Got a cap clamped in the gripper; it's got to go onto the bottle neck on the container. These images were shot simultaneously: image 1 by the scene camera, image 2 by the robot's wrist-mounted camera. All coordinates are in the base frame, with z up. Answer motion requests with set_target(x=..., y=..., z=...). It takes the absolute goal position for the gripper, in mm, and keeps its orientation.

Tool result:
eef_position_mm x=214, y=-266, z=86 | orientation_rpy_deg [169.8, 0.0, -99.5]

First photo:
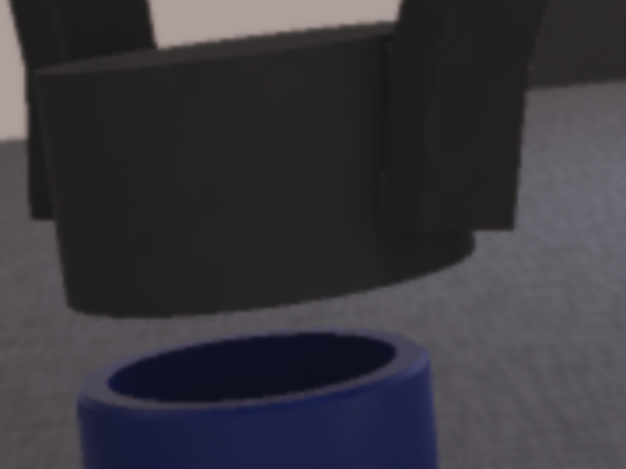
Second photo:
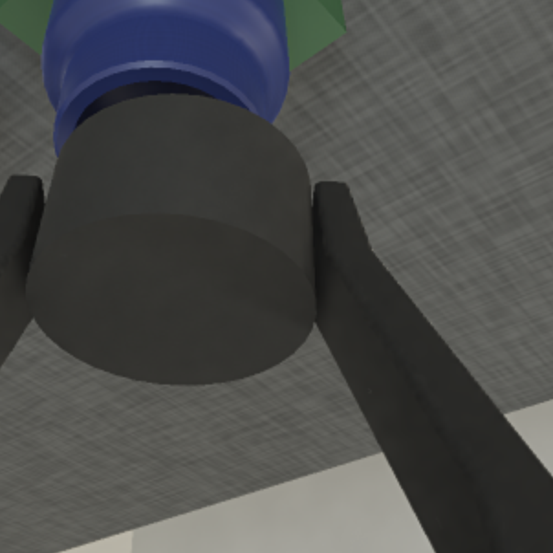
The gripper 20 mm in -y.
set_target(x=214, y=-286, z=86)
